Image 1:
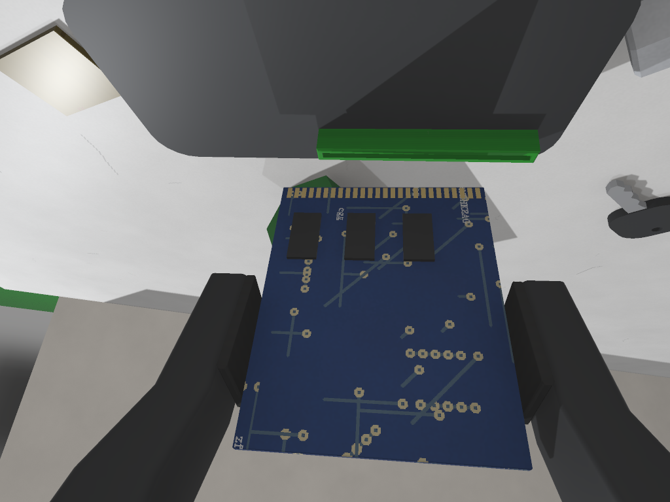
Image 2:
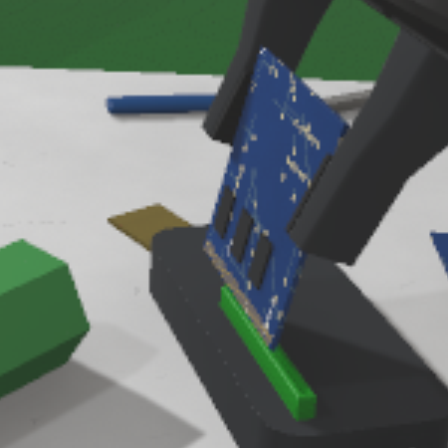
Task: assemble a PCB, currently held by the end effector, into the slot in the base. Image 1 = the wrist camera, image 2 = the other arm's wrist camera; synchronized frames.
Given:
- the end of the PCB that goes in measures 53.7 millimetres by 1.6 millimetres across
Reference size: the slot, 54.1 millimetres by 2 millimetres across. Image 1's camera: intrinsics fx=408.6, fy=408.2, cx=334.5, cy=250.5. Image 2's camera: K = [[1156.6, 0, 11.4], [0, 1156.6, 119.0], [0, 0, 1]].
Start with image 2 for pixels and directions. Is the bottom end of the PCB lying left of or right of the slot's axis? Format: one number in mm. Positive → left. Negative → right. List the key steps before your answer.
Leading end at x=236, y=295, slot at x=265, y=336
Gap along the axis ≈ 7.2 mm
Pushed straight in, it lands at x=234, y=317
Its miss has a component of 32.2 px left
Scale that way ≈ 3.61 px/mm
Offset = 32.2 / 3.61 = 8.9 mm
Answer: 8.9
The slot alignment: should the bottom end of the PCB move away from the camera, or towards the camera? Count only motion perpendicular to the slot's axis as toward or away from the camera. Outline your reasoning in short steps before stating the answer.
Image 2: leading end at x=236, y=295, slot at x=265, y=336
Image 1: leading end at x=381, y=188, slot at x=423, y=156
Let g be the gap along the axis, d the offset away from image 2's camera, and s the offset to the right in image 2
s ≈ -8.9 mm
In image 2 it looks 10.3 mm out along the axis: 0.84 g + 0.54 d + 0.01 s = 10.3
In image 1 it looks -11.3 mm across the axis (right is positive): -0.87 d + 0.49 s = -11.3
Solving: g = 7.2 mm, d = 8.0 mm
Answer: towards
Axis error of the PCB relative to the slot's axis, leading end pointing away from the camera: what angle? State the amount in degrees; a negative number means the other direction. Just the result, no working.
-3
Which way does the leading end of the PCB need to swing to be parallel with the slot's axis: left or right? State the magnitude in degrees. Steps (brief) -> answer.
Leading end at x=236, y=295
50 mm back along its center line: x=285, y=137
If it were straight, that would be at x=249, y=135
The difference has a component of 35.7 px right
At about 3.81 px/mm, that's 35.7 / 3.81 = 9.4 mm
Its tail end leans asin(9.4 / 50) = 11° that way, so its leading end points left
Answer: 11 degrees right
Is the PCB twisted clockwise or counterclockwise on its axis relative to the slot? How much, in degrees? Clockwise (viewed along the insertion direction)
0 degrees
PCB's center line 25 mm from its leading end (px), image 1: x=379, y=266
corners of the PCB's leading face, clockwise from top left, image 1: x=286, y=186, x=481, y=186, x=479, y=190, x=287, y=190
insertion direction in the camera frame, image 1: [0.09, -0.92, 0.39]
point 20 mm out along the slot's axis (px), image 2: x=271, y=274
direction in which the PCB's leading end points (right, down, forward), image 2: [-0.19, 0.91, 0.37]
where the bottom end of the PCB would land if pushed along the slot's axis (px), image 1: x=382, y=166
